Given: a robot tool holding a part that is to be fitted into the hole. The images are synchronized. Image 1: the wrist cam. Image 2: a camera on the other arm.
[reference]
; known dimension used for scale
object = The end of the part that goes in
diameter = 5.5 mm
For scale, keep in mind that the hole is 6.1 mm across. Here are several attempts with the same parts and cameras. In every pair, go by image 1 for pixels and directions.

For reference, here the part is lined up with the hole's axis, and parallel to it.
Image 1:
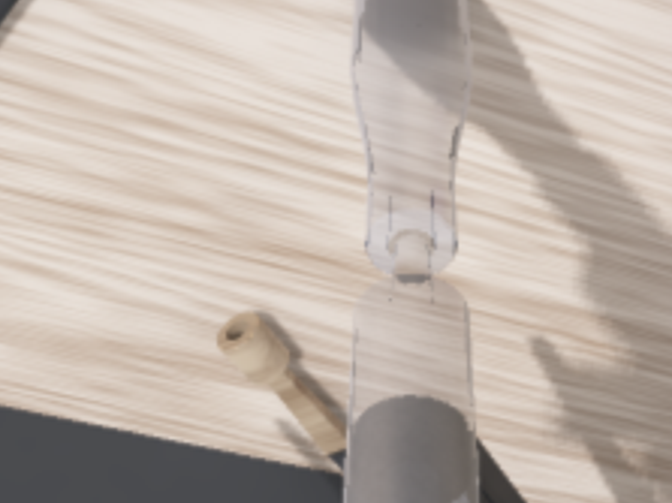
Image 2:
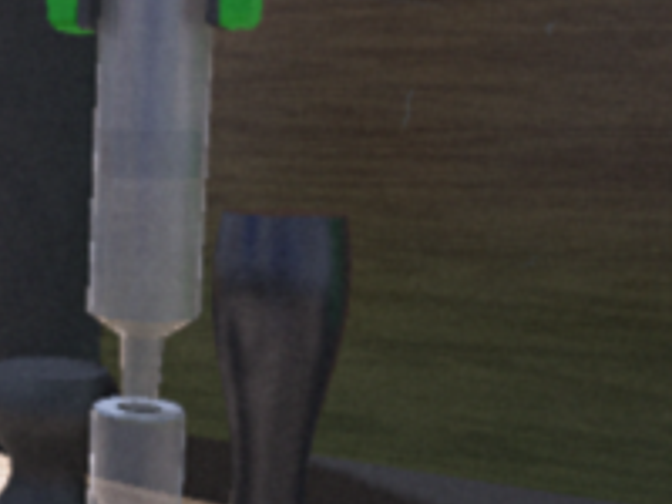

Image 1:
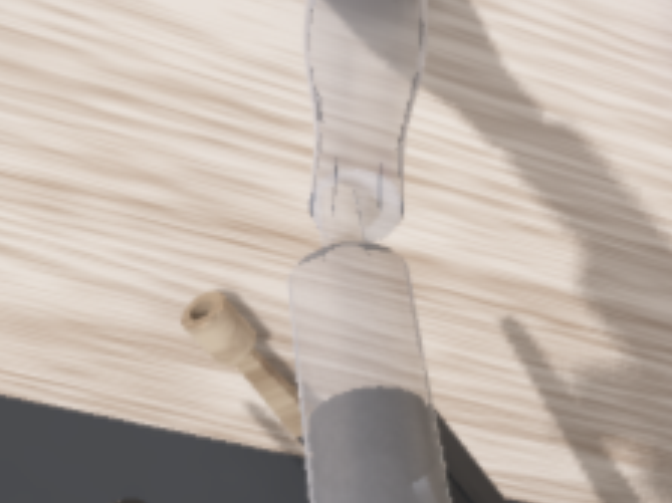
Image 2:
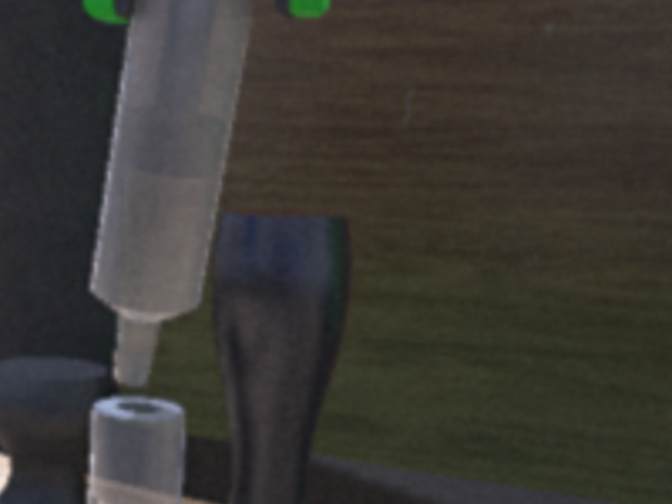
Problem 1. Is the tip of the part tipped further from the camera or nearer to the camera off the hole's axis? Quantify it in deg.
nearer, 10.4 deg
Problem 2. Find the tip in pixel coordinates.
(337, 196)
